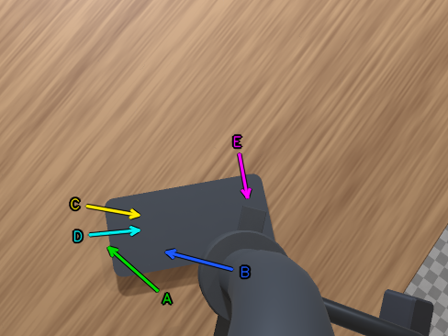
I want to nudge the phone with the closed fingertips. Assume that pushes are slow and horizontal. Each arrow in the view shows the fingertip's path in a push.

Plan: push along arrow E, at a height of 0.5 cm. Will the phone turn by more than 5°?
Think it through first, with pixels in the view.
The push goes from (239, 154) to (247, 197).
In the view, it goes mostly down.
The center of mass is at (188, 224).
The push's line passes right of the center of mass.
Pushing down, right of the center of mass, turns it clockwise.
Answer: Yes.
